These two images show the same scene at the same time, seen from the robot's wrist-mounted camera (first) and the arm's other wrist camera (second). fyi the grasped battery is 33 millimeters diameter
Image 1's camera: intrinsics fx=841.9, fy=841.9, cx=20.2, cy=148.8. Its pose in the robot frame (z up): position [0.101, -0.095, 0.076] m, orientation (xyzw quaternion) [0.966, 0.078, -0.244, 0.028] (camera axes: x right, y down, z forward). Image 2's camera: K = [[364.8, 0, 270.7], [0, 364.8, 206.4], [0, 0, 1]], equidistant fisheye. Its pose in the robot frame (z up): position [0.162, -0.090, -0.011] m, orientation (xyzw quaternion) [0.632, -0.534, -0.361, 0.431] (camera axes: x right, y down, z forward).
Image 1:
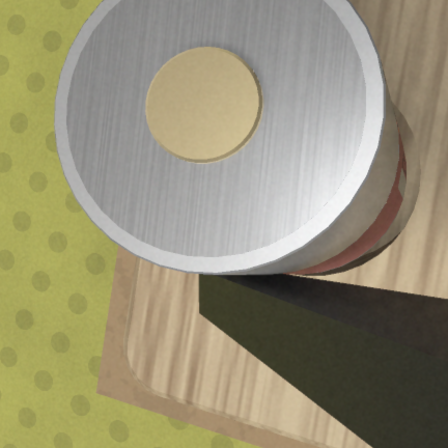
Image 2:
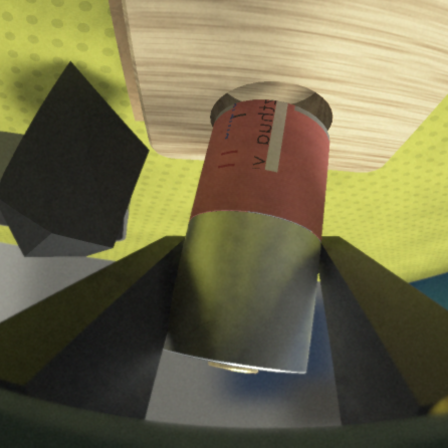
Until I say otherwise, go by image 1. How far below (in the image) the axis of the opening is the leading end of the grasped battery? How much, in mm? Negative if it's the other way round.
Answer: -0.1
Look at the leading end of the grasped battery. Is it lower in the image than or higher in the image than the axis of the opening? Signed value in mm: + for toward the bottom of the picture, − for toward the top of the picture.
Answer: -0.1
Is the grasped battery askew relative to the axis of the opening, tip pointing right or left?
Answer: Left
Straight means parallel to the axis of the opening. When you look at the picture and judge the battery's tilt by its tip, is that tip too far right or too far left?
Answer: The tip is too far left.
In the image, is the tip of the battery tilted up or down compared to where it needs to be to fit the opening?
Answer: down
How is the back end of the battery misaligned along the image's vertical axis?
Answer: Tilted up
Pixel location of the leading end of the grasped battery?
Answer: (296, 172)
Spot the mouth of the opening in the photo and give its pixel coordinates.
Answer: (304, 171)
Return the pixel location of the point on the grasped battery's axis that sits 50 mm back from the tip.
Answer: (229, 123)
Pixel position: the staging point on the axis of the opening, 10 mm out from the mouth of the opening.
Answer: (293, 173)
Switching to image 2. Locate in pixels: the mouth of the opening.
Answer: (271, 121)
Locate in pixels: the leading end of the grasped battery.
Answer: (271, 136)
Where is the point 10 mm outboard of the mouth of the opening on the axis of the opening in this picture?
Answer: (271, 151)
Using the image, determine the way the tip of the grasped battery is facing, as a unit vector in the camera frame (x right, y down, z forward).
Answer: [0.14, -0.91, 0.40]
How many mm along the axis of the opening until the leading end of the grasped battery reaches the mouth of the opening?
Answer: 4.9 mm
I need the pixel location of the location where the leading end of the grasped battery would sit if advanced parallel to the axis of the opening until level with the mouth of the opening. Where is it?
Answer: (271, 122)
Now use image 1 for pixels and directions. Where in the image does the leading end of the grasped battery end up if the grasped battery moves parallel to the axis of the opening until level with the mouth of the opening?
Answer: (301, 170)
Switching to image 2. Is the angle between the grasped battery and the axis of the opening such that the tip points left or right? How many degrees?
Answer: Right, 8°
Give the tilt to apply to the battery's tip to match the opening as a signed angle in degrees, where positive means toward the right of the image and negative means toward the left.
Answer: -8°
